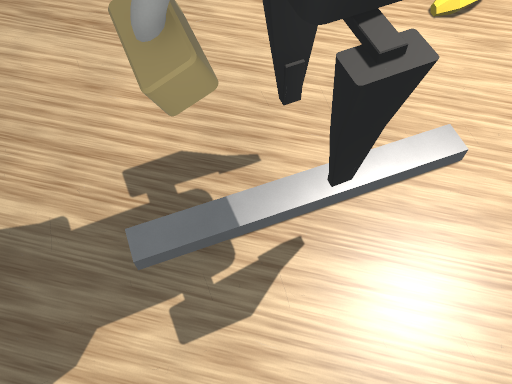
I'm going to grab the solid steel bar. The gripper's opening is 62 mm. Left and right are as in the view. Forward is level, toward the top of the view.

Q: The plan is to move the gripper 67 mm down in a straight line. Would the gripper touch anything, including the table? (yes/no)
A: yes
